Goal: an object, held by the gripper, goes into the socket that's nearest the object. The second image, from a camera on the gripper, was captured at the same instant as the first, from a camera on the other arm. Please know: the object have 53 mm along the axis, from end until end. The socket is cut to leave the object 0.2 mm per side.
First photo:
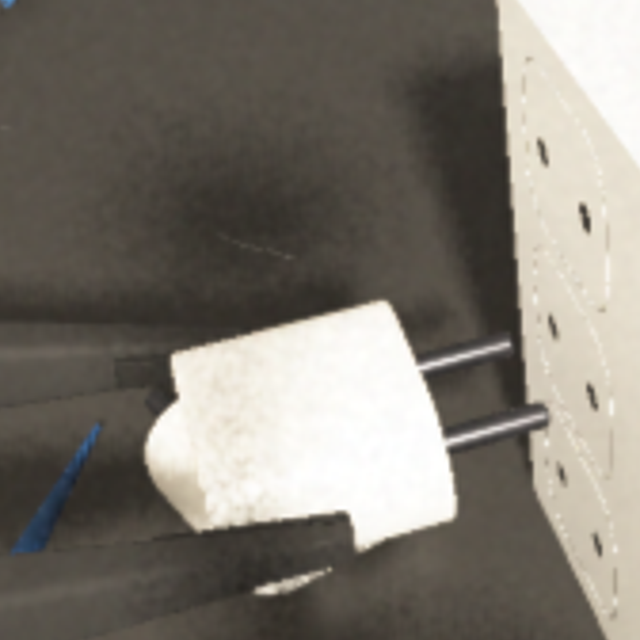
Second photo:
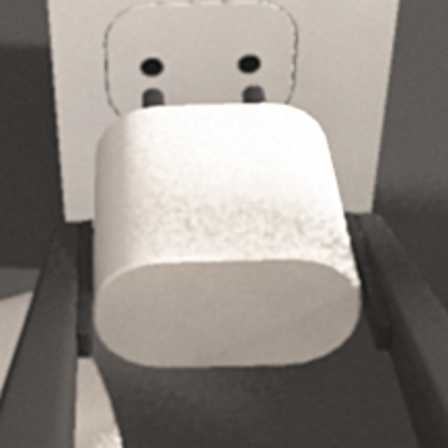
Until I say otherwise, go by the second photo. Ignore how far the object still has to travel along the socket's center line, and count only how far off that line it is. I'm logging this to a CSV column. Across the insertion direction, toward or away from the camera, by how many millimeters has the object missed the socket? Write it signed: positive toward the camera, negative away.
-1
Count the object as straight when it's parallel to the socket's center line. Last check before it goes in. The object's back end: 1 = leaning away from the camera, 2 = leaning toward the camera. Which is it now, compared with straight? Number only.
1
